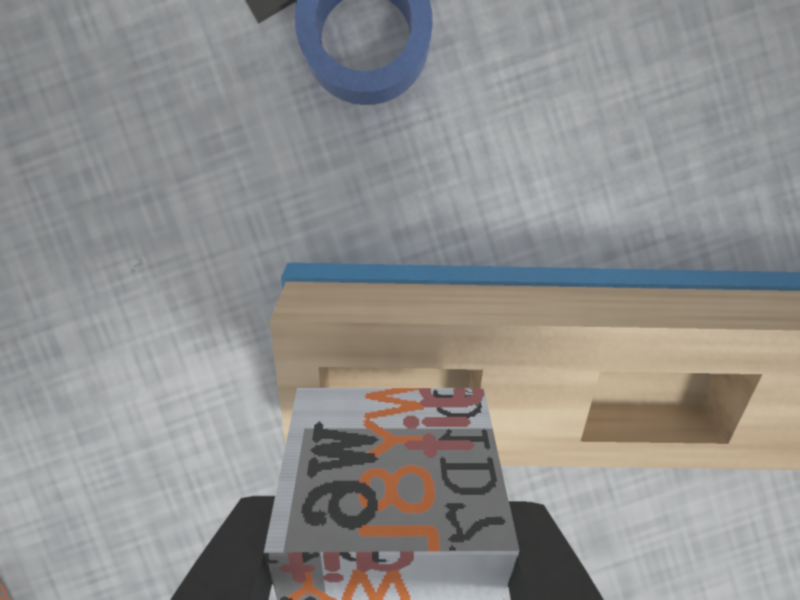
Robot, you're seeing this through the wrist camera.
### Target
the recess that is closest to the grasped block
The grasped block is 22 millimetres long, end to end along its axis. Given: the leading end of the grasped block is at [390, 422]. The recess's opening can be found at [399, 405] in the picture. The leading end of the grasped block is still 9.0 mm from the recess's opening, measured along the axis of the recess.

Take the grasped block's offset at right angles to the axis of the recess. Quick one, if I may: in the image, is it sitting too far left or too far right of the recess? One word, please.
left
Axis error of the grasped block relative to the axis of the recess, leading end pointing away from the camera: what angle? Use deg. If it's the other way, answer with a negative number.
-6
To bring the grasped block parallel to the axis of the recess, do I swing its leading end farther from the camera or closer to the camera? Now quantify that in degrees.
farther, 6°
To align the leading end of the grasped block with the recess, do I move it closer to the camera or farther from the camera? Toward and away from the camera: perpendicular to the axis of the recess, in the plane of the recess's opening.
farther
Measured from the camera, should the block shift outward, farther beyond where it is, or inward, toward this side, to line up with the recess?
Outward
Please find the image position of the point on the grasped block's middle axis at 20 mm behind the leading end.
[391, 566]
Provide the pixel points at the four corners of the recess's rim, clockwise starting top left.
[318, 366], [483, 369], [473, 440], [323, 437]
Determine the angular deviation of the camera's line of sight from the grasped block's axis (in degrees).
50°
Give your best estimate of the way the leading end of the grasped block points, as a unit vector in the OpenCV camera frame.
[-0.02, -0.59, 0.81]
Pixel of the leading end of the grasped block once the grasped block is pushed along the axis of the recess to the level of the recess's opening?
[391, 382]
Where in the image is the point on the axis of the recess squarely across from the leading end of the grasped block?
[400, 446]
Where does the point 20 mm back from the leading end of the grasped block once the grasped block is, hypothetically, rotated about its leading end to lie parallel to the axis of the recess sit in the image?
[388, 555]
